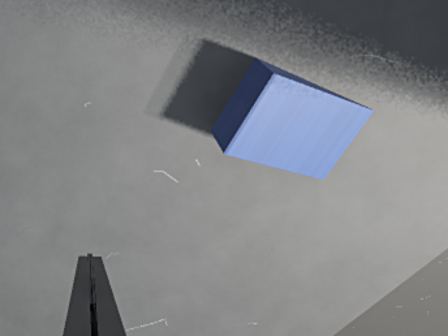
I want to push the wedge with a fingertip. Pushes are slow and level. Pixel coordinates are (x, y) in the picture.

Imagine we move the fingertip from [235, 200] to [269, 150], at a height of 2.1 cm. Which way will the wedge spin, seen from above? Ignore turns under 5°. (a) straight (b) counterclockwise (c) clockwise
a
